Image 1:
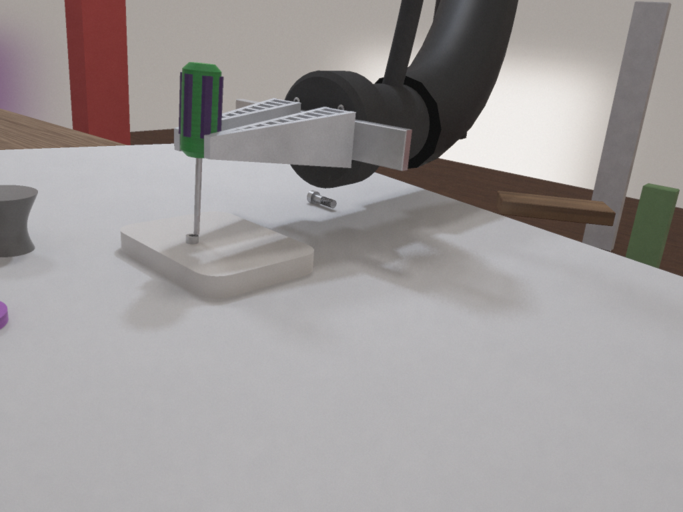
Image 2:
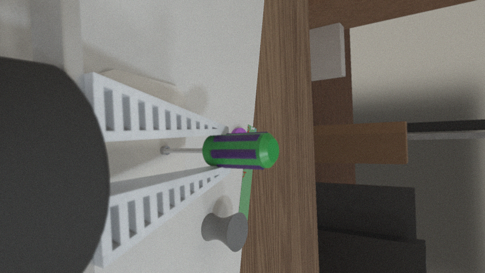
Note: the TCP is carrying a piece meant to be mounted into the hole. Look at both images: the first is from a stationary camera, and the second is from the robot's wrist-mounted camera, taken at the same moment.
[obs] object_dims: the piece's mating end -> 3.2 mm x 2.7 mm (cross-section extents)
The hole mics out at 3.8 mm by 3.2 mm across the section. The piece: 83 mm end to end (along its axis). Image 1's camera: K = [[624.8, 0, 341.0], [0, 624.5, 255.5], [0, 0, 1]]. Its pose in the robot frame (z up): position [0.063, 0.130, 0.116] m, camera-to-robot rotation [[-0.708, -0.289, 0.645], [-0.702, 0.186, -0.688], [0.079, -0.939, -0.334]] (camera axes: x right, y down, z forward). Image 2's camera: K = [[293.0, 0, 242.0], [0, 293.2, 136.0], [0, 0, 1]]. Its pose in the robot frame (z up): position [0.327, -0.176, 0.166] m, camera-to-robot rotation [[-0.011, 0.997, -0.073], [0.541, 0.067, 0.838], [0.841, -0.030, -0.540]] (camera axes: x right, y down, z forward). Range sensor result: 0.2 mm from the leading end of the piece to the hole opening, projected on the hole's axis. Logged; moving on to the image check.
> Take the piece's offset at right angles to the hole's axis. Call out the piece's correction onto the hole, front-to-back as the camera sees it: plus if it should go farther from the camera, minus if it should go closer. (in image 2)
+3 mm

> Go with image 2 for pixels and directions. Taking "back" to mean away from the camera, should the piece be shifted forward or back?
back

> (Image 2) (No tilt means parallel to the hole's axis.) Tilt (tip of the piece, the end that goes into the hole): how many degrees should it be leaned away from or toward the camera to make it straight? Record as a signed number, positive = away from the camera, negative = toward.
-2°

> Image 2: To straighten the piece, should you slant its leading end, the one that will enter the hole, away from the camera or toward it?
toward

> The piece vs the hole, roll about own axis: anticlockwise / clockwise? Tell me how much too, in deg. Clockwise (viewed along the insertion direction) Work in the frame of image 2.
Can't tell exactly from this view: somewhere between 11° clockwise and 39° anticlockwise. I'd look again from closer, or from another side.

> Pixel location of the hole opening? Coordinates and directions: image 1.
(192,235)

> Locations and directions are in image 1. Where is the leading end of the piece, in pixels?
(196,234)

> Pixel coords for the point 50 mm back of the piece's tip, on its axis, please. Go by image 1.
(199,135)

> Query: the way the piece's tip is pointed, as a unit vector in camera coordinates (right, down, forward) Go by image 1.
[-0.10, 0.95, 0.30]

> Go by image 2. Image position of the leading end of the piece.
(164,150)

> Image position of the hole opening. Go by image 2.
(167,150)

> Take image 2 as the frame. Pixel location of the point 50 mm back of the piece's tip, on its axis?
(222,150)

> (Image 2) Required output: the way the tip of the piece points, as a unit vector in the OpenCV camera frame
[-0.82, 0.03, 0.57]

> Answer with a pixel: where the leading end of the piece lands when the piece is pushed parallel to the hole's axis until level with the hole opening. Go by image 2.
(164,150)

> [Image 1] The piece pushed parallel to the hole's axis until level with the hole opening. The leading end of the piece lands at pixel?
(196,234)

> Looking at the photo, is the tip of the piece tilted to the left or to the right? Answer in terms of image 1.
To the left.

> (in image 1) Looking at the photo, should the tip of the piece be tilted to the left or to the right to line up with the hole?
To the right.

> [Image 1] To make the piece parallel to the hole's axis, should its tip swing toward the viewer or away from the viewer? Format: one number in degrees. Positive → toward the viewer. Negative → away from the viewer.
-1

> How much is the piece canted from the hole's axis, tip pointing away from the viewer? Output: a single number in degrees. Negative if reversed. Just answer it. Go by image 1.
-1
